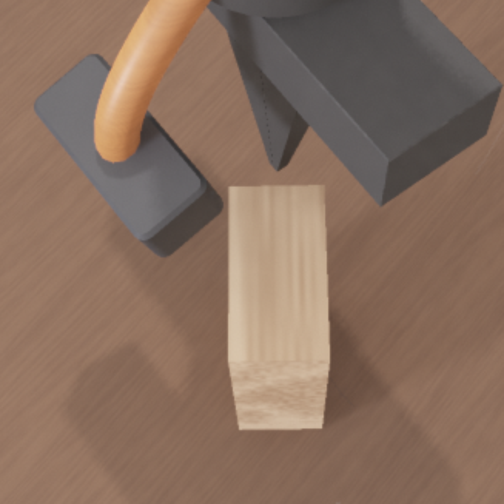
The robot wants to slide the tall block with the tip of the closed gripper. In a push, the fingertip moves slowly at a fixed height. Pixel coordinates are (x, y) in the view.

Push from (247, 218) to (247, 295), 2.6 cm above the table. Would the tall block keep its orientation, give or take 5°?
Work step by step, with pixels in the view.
In the view, it goes mostly down.
The center of mass is at (278, 315). Projected to the push's height, it's at (279, 331).
The push's line passes left of the center of mass.
Pushing down, left of the center of mass, turns it counterclockwise.
Answer: No
